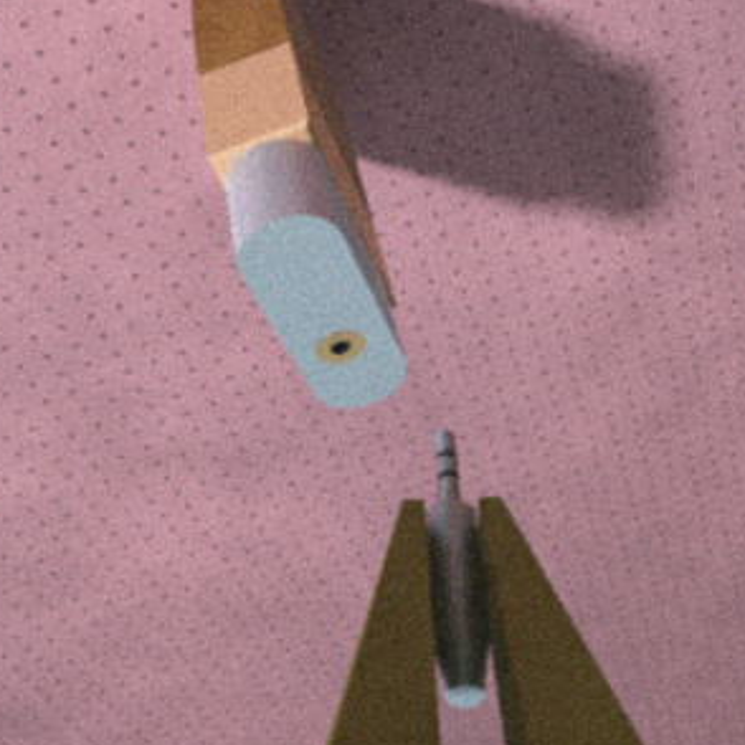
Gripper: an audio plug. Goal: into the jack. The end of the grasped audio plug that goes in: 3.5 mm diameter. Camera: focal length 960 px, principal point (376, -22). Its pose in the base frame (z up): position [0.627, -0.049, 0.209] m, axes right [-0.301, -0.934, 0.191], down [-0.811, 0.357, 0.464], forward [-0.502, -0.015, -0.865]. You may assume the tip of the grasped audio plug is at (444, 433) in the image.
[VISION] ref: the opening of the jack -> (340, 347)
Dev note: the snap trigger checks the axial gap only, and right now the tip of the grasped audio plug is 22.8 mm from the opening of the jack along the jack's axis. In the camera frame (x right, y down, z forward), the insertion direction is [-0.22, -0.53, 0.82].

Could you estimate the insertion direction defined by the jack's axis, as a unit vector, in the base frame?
[0.09, 0.00, -1.00]
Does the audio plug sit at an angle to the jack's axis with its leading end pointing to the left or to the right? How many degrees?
11 degrees right
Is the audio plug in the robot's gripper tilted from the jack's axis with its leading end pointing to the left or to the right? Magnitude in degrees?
11 degrees right
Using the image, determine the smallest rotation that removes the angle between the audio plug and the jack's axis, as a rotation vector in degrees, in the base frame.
[10, -9, 1]
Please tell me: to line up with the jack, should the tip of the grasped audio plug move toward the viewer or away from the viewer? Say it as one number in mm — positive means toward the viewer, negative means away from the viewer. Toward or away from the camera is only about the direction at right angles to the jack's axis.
-2.7
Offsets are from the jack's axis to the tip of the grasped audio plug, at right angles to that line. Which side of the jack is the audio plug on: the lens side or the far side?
the lens side
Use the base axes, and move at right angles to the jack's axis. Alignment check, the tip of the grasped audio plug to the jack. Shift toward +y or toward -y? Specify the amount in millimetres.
13.6 mm +y
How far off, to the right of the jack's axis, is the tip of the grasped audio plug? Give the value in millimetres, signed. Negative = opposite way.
13.4
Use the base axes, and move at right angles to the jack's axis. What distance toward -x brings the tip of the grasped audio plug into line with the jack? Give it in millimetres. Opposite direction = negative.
0.9
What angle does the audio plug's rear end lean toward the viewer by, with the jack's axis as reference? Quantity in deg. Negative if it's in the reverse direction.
8
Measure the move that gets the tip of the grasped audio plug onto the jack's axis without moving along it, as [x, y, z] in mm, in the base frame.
[-0.9, 13.6, -0.1]
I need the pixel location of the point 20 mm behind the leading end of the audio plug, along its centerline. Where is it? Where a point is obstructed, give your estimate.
(454, 556)
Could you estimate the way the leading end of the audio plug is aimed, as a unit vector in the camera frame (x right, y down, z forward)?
[-0.01, -0.46, 0.89]
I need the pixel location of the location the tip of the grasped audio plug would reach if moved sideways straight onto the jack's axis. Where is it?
(367, 467)
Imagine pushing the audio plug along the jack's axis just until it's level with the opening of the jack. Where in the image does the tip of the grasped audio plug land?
(409, 317)
